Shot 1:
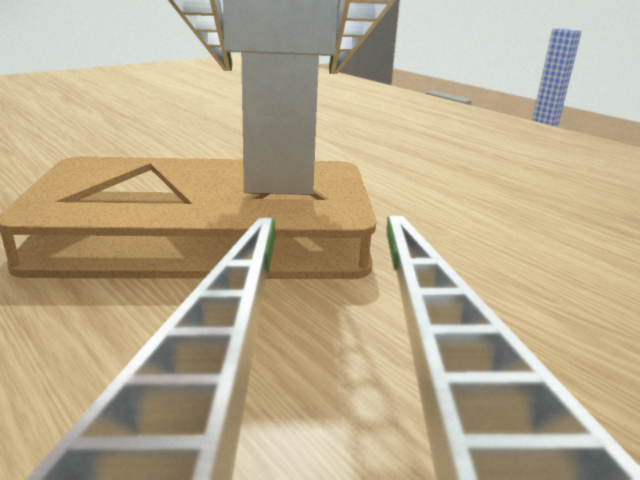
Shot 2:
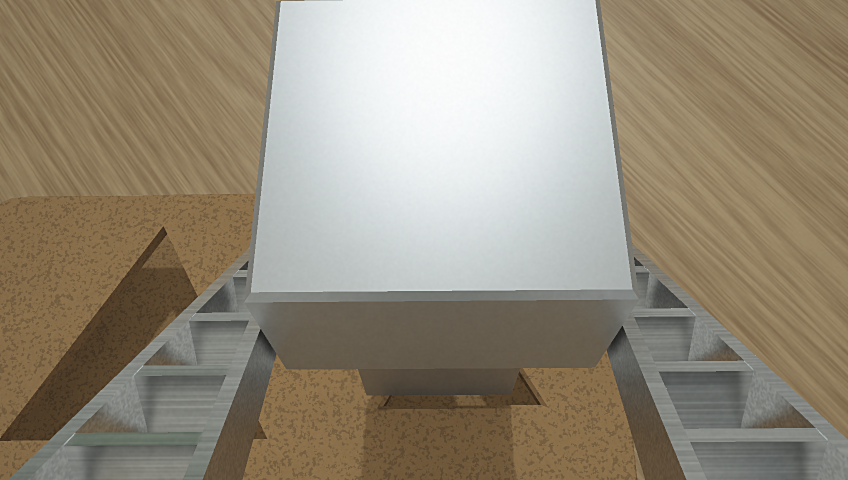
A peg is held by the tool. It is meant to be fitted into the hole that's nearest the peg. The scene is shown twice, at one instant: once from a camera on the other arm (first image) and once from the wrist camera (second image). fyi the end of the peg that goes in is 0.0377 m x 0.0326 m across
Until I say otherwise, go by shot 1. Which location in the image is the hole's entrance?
[289, 190]
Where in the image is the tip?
[278, 188]
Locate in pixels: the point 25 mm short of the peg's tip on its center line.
[279, 144]
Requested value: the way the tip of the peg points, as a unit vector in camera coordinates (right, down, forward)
[-0.04, 0.90, 0.43]
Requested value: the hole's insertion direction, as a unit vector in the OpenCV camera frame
[-0.04, 0.89, 0.46]
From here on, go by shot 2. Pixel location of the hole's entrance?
[461, 360]
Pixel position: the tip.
[438, 355]
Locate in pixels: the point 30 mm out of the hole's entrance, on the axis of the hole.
[463, 327]
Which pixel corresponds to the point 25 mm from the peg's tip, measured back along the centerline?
[438, 324]
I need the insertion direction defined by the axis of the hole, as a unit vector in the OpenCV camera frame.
[0.02, 0.40, 0.92]
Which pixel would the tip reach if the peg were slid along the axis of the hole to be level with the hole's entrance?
[438, 356]
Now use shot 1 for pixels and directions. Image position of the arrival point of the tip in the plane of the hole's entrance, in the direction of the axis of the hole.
[278, 189]
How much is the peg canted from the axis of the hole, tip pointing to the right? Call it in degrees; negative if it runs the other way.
0
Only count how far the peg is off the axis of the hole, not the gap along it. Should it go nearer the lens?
Yes
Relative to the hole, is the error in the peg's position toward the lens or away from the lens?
Away from the lens
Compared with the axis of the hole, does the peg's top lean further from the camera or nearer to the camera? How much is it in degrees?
2° further
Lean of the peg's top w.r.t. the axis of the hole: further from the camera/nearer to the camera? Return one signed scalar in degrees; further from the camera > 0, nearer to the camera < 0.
2
